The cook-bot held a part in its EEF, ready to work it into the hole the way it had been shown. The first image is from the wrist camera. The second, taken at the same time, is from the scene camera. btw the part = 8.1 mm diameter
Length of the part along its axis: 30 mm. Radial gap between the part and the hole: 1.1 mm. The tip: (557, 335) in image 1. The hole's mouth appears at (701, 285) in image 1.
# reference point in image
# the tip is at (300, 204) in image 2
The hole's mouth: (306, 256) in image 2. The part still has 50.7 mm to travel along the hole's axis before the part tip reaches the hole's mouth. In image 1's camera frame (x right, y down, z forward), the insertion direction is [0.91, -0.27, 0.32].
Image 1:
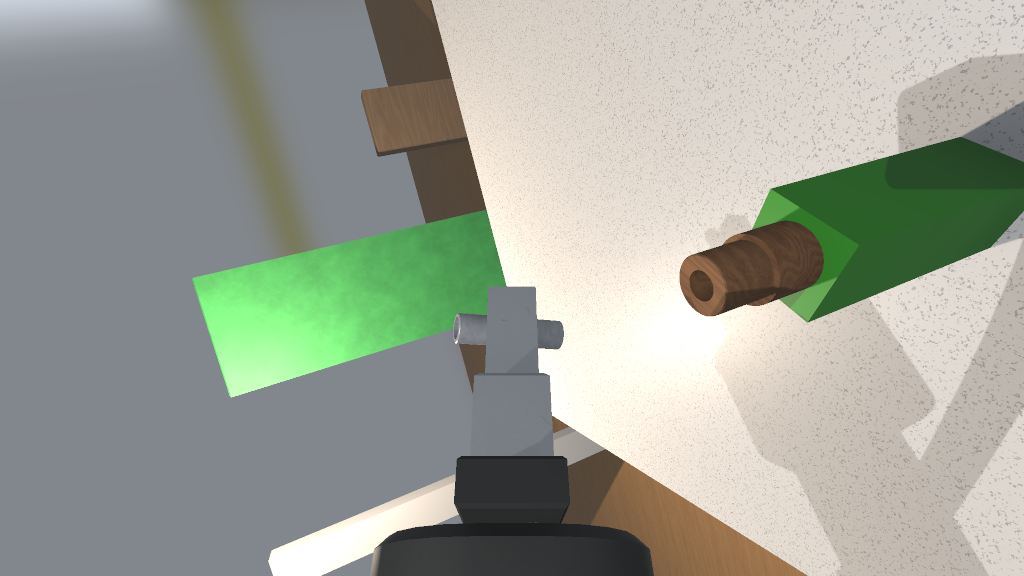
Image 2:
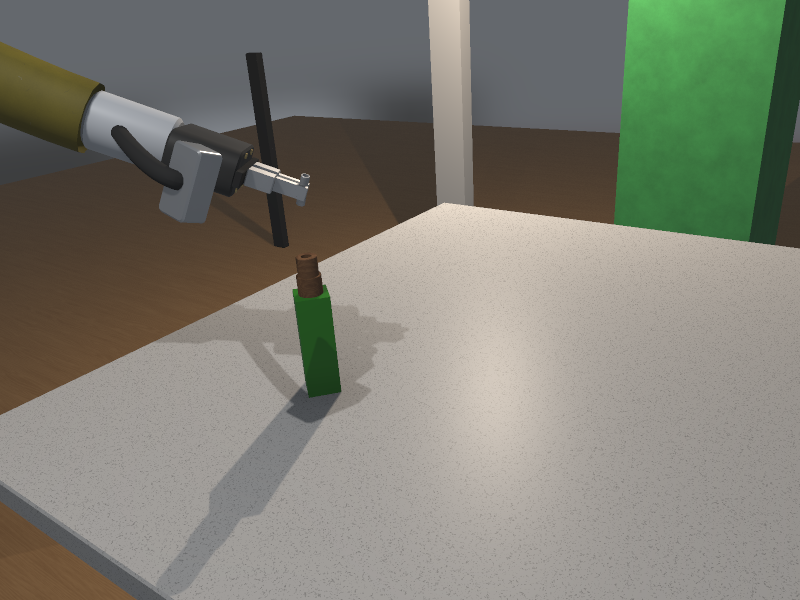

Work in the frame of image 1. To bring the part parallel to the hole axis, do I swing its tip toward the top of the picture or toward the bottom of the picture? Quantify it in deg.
up, 20.7 deg

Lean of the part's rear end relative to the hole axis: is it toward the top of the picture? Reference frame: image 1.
yes

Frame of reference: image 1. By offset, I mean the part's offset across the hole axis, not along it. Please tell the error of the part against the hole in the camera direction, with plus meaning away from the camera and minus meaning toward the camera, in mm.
+2.0 mm
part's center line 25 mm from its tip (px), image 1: (472, 329)
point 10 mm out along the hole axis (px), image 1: (675, 294)
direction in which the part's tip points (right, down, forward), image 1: [0.95, 0.09, 0.31]
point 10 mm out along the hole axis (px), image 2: (304, 246)
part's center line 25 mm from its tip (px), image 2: (304, 180)
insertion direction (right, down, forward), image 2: [0.06, 0.91, 0.41]
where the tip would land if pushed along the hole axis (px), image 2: (307, 255)
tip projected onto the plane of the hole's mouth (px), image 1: (697, 287)

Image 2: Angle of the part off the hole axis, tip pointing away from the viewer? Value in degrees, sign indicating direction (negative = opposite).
14.3

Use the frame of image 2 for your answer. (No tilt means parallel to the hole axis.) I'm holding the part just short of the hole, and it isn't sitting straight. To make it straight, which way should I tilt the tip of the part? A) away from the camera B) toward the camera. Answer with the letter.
B

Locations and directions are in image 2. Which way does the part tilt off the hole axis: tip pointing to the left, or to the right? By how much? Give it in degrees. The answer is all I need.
left, 15.5 deg

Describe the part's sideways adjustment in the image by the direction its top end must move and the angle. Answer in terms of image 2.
Left, 15.5°
